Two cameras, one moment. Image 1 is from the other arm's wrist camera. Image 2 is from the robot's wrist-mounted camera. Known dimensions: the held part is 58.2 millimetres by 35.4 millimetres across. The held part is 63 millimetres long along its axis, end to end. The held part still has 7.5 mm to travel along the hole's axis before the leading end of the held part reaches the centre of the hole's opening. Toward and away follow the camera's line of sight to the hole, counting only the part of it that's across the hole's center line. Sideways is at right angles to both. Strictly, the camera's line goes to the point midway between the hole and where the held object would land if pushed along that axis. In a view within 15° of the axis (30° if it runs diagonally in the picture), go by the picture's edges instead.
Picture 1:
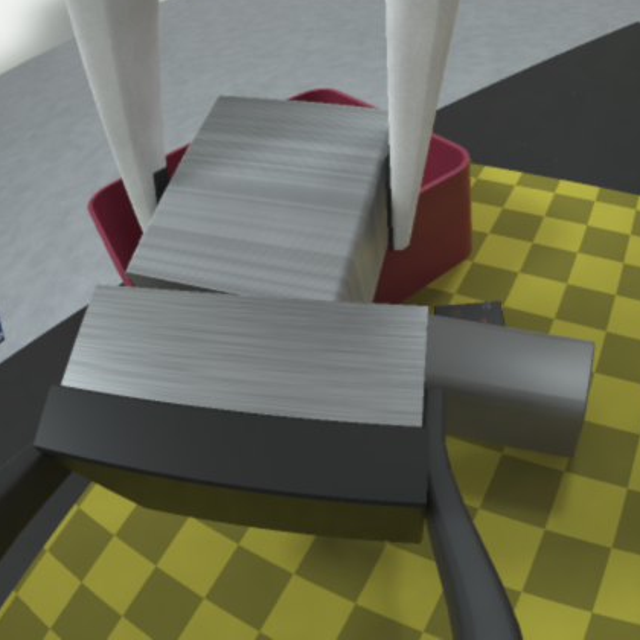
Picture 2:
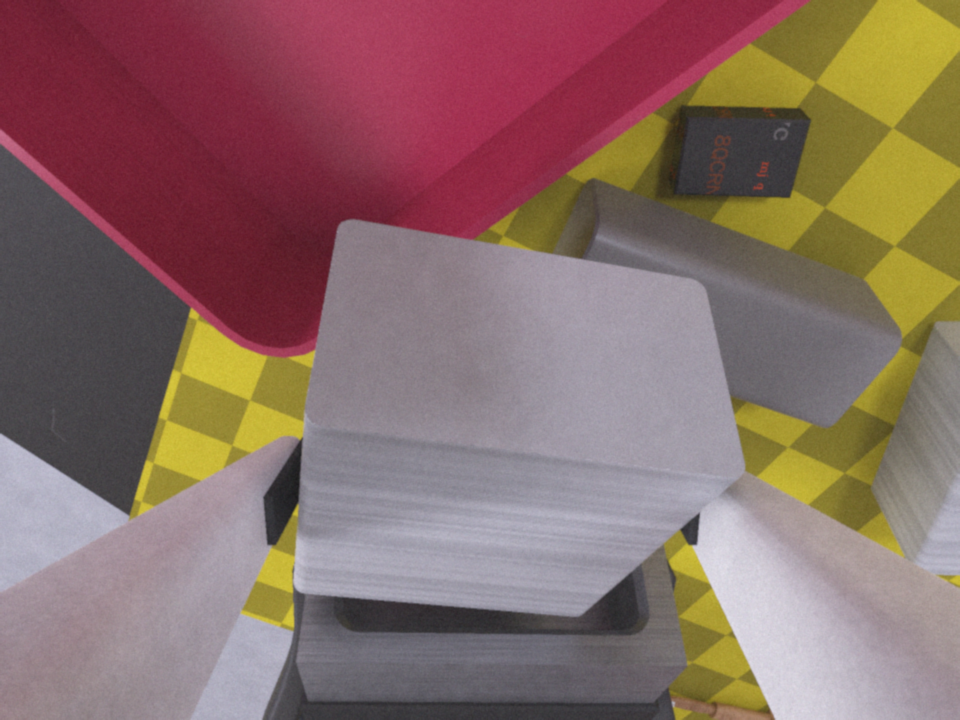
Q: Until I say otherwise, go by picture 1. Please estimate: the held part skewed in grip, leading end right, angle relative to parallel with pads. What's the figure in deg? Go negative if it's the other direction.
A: -13

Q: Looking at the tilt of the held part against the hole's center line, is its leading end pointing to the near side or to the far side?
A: far side

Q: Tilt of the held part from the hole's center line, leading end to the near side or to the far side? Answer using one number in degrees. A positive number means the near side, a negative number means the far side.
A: -7

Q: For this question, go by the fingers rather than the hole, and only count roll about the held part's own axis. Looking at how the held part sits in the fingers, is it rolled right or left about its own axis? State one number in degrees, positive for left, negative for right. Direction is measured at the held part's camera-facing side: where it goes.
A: 1

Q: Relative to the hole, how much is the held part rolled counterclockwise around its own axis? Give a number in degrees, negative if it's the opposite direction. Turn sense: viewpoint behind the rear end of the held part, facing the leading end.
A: -1
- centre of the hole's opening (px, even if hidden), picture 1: (272, 352)
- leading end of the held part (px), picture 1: (241, 322)
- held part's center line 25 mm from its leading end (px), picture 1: (270, 242)
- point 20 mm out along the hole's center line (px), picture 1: (286, 284)
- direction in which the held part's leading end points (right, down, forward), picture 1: [-0.18, 0.85, -0.50]
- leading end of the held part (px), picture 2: (448, 519)
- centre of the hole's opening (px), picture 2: (492, 537)
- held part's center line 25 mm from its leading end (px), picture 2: (474, 465)
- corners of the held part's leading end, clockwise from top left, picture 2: (318, 428), (575, 460), (586, 617), (291, 592)
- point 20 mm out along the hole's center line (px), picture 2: (502, 490)
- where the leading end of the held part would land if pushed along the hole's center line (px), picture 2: (446, 536)
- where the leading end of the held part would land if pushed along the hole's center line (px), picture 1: (235, 348)

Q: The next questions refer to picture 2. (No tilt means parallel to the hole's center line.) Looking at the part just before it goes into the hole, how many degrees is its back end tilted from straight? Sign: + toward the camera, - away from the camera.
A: +3°

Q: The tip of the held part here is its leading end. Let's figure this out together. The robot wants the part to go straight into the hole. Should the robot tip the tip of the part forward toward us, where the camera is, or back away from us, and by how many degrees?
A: Forward toward us, 3 degrees.
